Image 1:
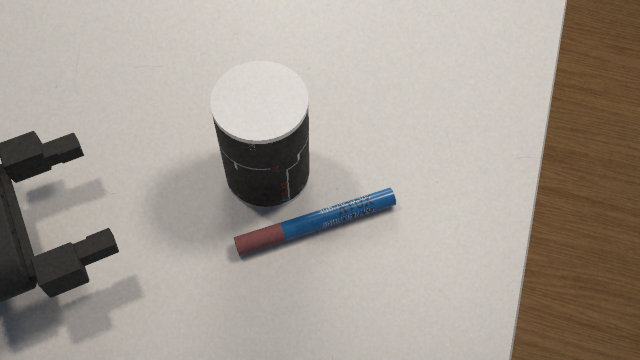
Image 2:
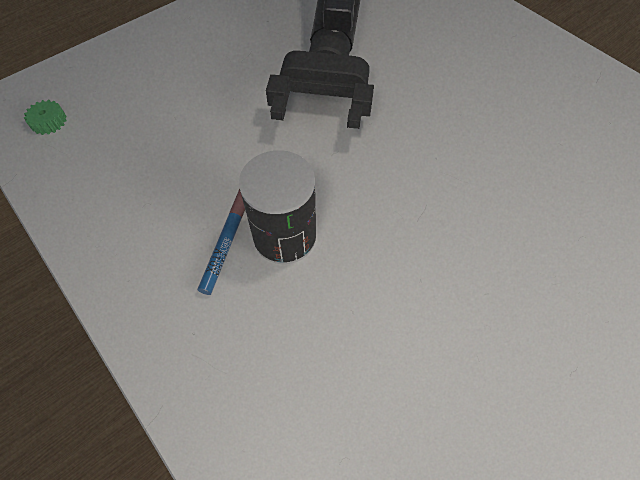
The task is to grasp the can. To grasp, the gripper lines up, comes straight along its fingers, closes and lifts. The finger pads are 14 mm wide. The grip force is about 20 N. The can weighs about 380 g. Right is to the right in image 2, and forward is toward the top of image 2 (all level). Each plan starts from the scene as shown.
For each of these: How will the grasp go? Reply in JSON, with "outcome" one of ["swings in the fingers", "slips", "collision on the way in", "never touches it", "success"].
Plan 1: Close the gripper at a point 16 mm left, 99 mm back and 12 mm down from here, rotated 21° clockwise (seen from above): {"outcome": "never touches it"}
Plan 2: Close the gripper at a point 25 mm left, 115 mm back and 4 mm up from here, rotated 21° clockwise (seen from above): {"outcome": "slips"}
